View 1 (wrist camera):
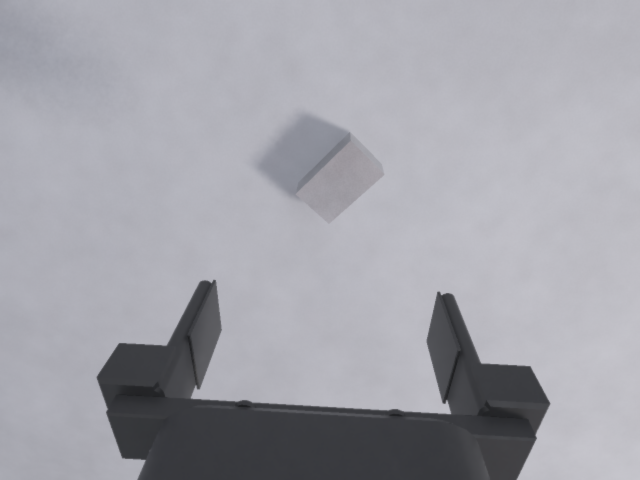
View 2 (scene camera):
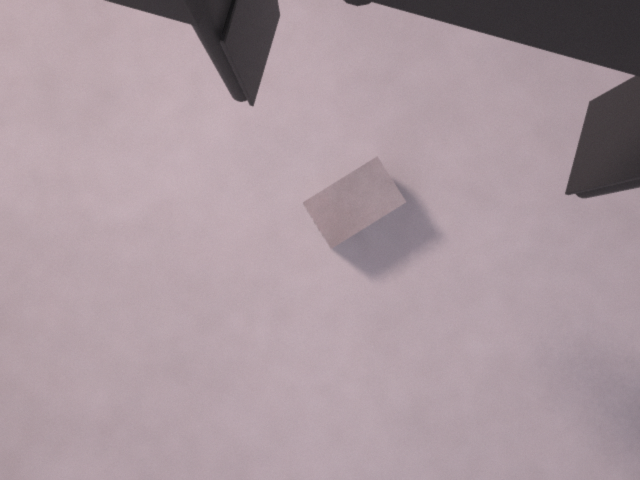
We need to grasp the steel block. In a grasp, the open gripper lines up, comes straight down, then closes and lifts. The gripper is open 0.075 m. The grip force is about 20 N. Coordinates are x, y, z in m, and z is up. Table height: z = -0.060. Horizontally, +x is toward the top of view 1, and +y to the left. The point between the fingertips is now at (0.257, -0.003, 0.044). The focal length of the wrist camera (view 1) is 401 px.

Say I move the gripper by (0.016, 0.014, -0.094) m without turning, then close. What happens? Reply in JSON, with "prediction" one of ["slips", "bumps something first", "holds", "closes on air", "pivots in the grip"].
{"prediction": "bumps something first"}

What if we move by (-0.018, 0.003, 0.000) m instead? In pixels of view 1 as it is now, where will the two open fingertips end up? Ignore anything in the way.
(217, 343) and (417, 354)

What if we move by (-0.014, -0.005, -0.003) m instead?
(238, 330) and (437, 341)
